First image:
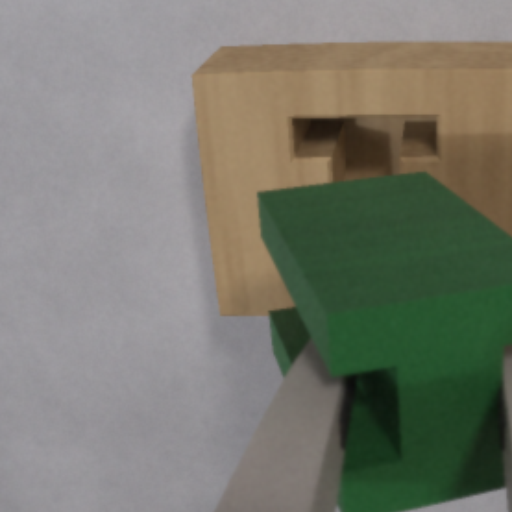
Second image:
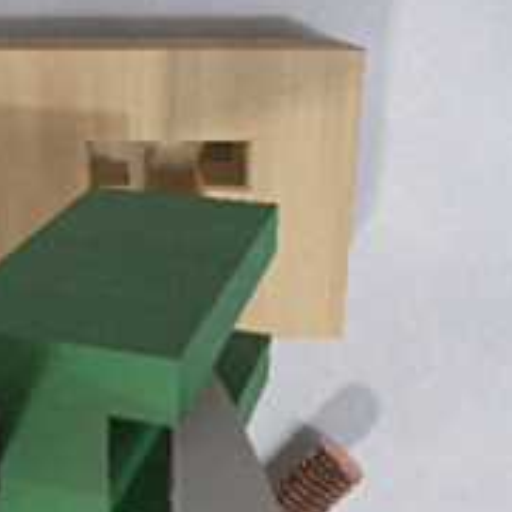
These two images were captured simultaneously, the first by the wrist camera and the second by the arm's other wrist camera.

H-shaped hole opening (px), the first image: [366, 186]
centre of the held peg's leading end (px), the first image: [347, 262]
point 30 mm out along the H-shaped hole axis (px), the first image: [354, 236]
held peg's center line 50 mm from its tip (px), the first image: [426, 369]
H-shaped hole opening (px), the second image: [167, 218]
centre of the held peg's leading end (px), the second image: [181, 282]
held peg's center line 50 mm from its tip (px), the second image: [83, 413]
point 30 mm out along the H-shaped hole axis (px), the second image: [176, 254]
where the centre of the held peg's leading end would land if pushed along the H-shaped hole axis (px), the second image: [167, 223]
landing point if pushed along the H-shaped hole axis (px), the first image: [365, 182]
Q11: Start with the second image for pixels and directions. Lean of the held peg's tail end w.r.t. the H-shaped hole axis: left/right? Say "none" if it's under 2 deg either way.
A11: left
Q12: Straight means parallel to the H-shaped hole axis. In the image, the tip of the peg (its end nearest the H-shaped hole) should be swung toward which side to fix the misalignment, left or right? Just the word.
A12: left
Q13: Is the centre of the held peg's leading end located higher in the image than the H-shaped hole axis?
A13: no
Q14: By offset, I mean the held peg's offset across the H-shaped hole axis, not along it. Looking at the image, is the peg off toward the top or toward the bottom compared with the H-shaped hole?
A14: It's off toward the bottom of the image.
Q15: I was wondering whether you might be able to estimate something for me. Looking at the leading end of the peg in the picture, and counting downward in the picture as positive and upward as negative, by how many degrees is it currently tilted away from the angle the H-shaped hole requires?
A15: -5°
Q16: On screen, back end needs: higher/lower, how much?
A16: Higher, 5°
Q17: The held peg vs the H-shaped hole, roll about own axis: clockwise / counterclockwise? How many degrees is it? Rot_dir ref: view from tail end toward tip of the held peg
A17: 0 deg
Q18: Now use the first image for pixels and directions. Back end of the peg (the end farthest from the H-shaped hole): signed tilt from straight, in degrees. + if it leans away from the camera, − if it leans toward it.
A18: -11°
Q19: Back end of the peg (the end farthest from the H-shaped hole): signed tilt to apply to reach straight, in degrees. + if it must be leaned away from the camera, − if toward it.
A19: 11°
